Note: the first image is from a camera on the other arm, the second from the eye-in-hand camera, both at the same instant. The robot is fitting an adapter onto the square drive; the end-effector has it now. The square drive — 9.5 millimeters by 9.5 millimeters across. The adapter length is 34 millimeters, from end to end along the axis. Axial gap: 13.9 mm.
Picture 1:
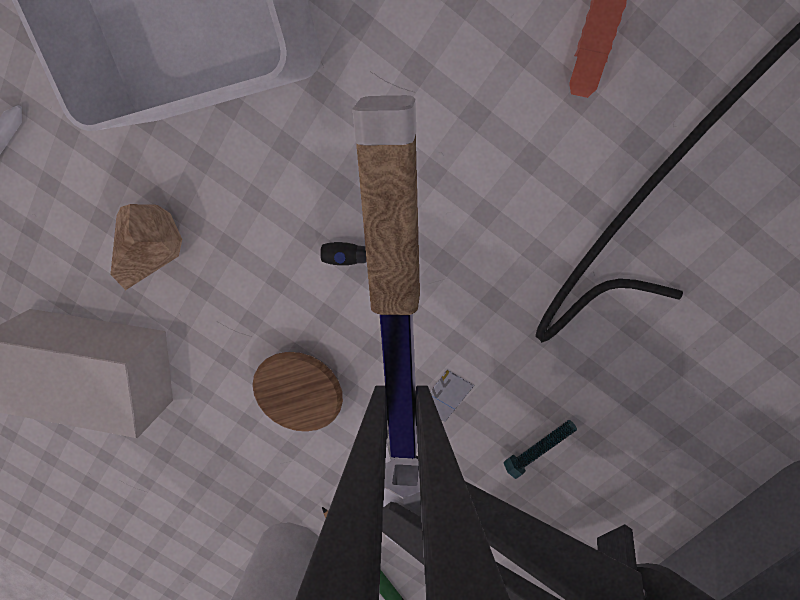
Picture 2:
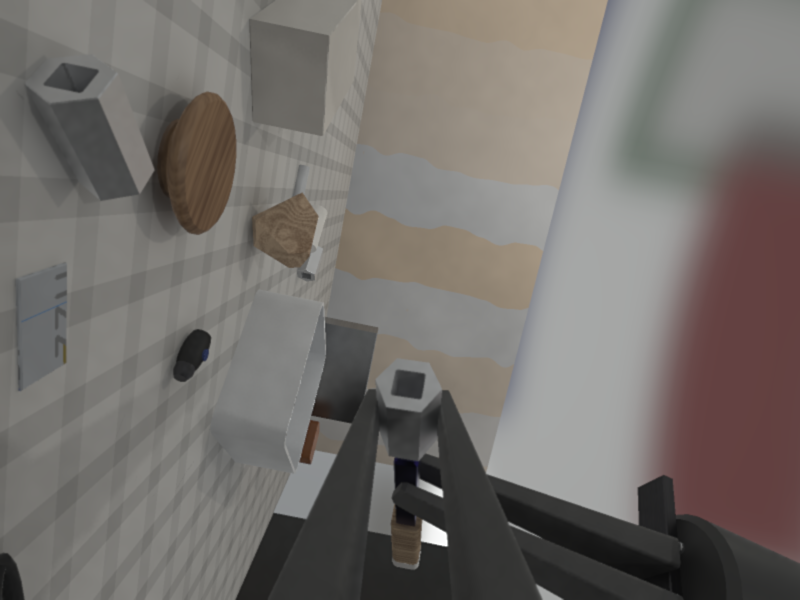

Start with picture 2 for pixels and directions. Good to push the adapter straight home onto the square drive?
Yes. It's lined up and straight, so guide it straight on.
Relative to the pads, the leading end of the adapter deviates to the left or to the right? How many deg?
0°
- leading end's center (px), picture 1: [405, 475]
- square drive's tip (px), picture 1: [404, 450]
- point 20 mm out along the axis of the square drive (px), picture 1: [406, 484]
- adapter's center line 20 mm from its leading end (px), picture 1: [407, 506]
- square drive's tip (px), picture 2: [407, 452]
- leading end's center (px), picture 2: [407, 435]
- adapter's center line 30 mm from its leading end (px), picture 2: [408, 390]
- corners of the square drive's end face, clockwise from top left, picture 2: [399, 441], [419, 444], [415, 463], [395, 460]
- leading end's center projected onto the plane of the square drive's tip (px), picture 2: [407, 452]
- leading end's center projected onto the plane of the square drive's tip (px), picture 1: [404, 450]
